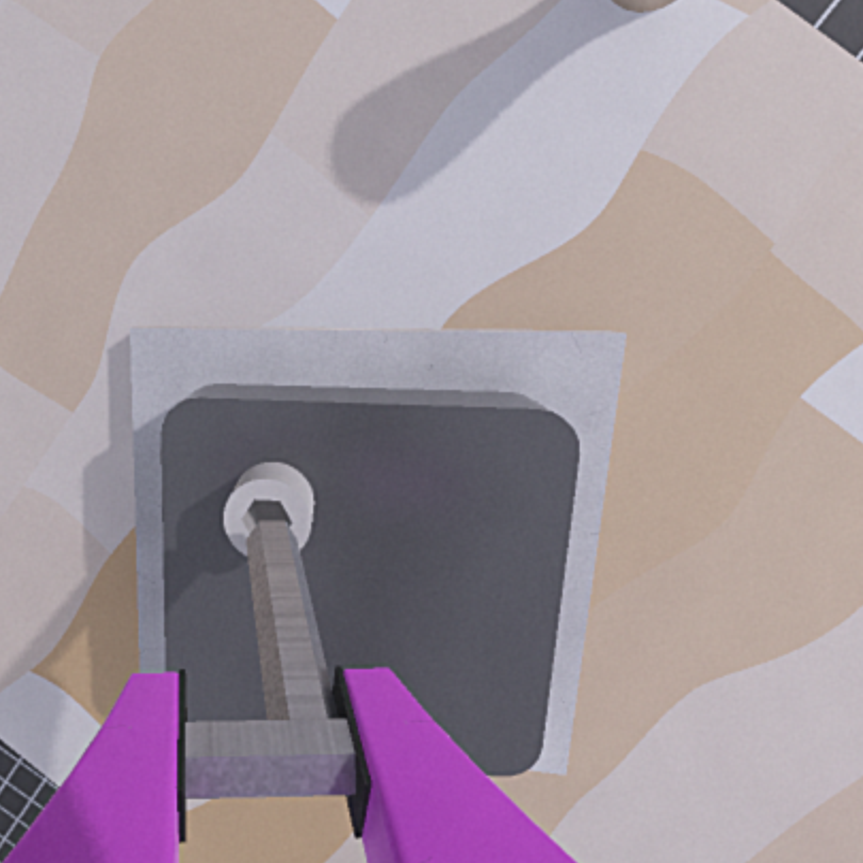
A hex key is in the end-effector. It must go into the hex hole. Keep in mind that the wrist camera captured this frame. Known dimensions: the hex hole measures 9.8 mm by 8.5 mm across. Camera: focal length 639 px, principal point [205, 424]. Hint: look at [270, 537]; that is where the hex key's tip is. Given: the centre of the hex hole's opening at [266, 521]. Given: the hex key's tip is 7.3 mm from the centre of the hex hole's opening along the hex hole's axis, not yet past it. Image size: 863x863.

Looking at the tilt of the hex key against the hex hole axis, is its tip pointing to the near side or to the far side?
Near side

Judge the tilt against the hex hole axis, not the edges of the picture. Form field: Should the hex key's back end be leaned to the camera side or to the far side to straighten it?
The back end should be leaned 13° to the camera side.

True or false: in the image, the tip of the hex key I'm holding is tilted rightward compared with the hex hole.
False

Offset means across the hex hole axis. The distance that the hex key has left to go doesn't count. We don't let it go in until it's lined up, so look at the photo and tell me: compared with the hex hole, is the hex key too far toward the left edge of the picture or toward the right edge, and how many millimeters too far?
Toward the right edge, 1.5 mm

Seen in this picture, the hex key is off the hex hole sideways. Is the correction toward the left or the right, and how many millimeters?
Toward the left, 1.5 mm
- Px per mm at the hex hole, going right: 5.3
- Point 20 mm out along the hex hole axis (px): [252, 565]
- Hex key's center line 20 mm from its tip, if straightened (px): [256, 588]
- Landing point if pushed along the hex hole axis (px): [275, 522]
